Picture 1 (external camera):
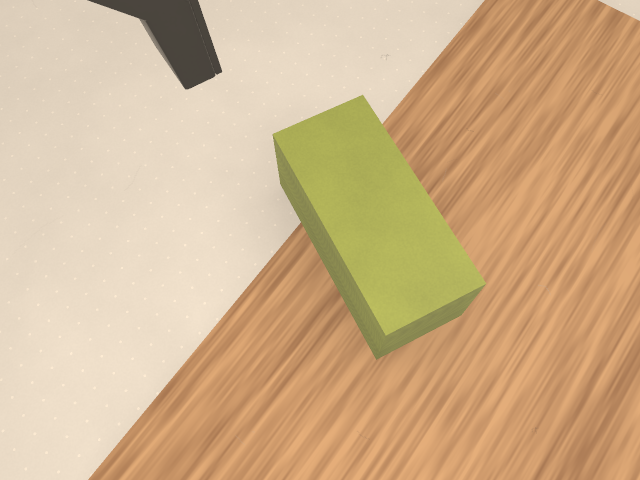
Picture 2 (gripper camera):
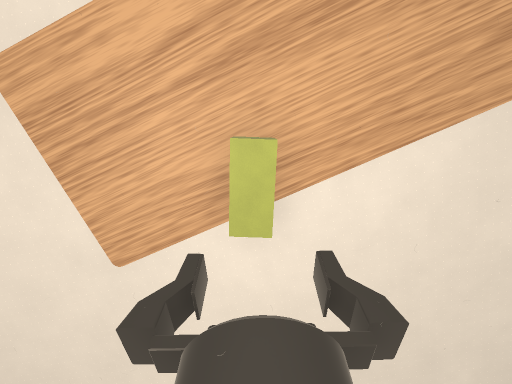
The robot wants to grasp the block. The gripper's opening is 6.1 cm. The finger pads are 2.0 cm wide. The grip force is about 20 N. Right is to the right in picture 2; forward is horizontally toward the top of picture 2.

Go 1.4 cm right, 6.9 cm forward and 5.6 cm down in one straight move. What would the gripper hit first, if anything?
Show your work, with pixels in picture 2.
Path of the gripper's tip: [260, 265] to [278, 136]
Height above the table: 11.1 cm to 5.5 cm
Nothing is in the way.
Answer: Nothing
